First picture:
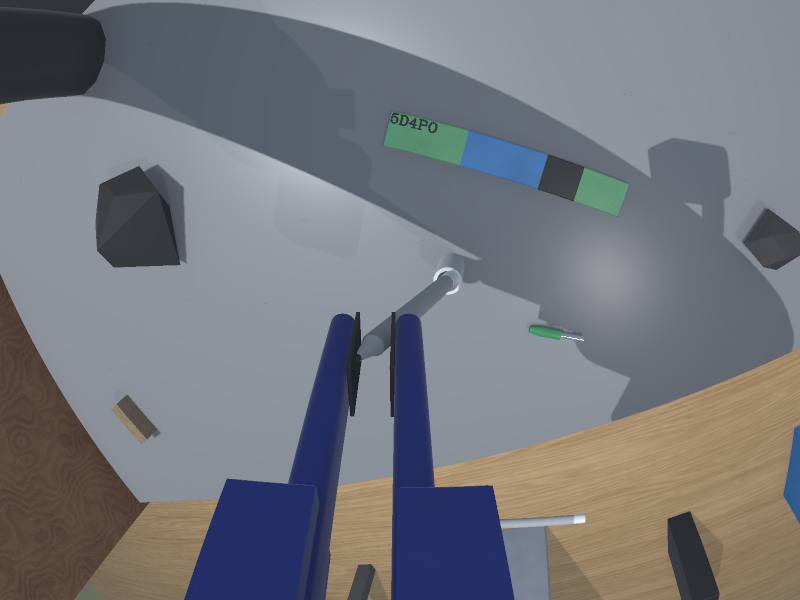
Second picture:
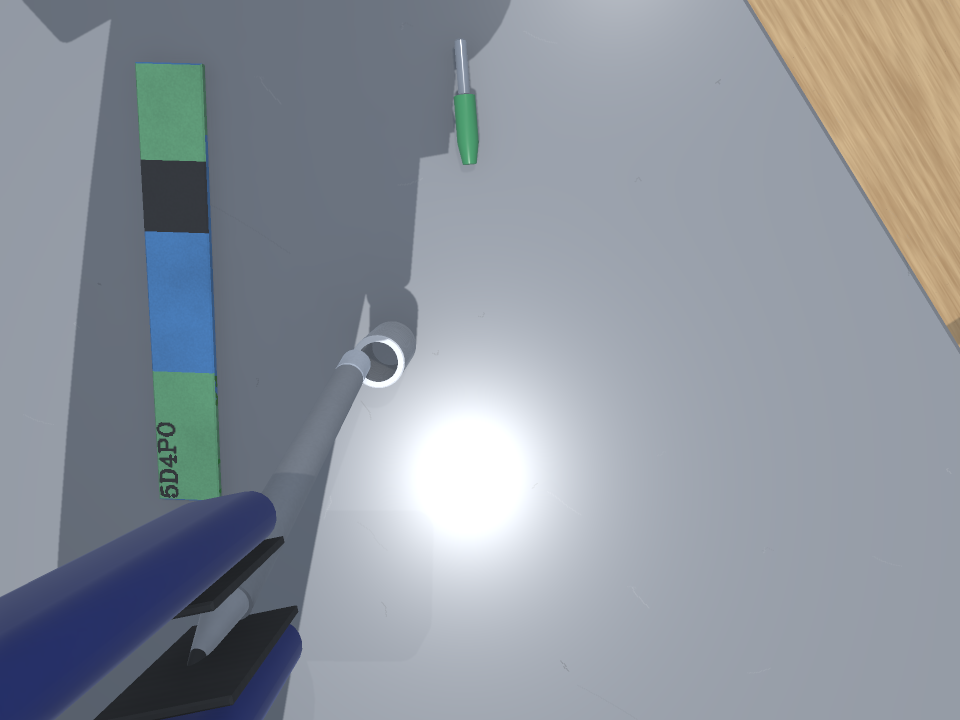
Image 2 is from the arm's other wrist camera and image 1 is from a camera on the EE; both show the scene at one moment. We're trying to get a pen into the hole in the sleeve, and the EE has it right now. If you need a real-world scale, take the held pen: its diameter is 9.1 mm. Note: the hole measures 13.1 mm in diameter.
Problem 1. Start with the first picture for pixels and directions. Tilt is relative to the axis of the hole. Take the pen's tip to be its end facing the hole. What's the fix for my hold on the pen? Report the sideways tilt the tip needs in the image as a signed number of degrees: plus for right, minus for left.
-12°
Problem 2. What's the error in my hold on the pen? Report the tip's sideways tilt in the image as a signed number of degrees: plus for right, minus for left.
12°
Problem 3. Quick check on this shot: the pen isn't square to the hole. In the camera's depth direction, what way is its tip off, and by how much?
Away from the camera, 2°
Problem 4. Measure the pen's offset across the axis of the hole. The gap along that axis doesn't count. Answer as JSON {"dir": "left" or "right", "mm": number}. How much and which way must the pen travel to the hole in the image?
{"dir": "left", "mm": 1.7}
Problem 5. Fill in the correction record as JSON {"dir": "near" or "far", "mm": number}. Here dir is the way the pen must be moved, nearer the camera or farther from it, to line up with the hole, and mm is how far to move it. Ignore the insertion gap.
{"dir": "far", "mm": 5.2}
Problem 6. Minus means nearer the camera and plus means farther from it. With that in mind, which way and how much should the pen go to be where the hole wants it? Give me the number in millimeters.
+5.2 mm
